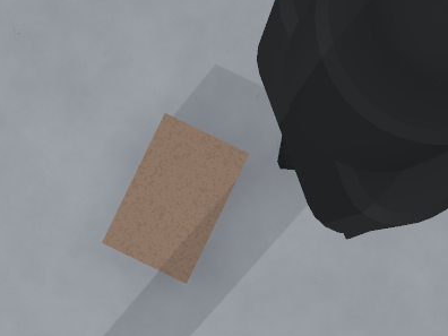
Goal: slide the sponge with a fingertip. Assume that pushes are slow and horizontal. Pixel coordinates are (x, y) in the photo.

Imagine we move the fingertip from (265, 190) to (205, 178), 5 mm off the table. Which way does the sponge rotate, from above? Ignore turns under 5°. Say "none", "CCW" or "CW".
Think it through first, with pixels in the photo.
In the photo, it goes mostly left.
The center of mass is at (175, 200).
The push's line passes above the center of mass.
Pushing left, above the center of mass, turns it counterclockwise.
Answer: CCW
